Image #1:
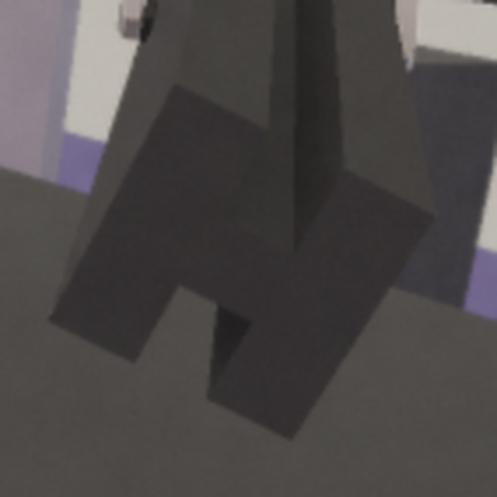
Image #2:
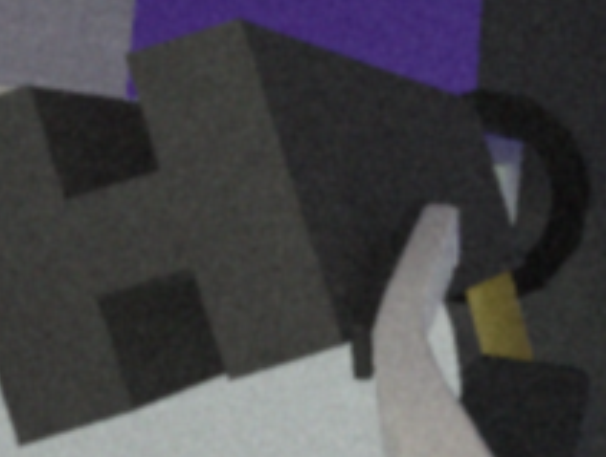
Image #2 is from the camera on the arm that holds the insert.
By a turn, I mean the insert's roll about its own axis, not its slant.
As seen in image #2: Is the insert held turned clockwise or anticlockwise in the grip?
Anticlockwise

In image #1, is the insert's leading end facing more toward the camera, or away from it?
Toward

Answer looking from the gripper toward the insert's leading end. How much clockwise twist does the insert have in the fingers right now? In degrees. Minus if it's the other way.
-19

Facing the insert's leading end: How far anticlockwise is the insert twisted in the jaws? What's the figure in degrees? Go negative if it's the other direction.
-19

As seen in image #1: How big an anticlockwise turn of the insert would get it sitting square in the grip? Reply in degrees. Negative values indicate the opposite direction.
19
